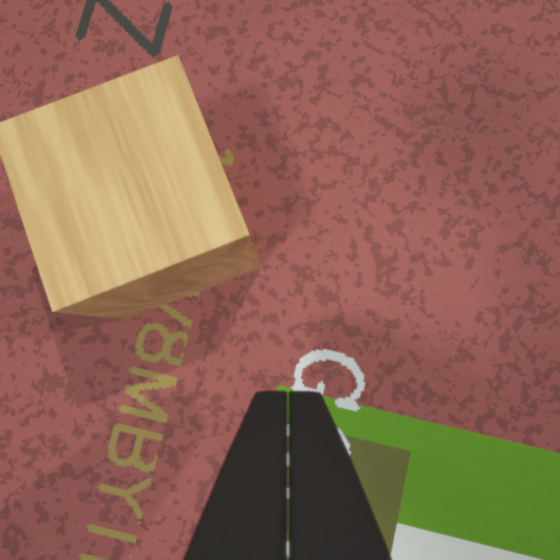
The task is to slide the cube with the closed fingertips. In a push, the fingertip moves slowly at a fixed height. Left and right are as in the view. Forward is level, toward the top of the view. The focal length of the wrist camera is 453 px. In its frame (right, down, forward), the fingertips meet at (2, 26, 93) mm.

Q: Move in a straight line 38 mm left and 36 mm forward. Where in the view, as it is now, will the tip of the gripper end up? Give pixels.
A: (110, 234)

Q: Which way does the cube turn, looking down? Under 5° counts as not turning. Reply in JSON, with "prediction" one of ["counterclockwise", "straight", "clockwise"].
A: {"prediction": "clockwise"}
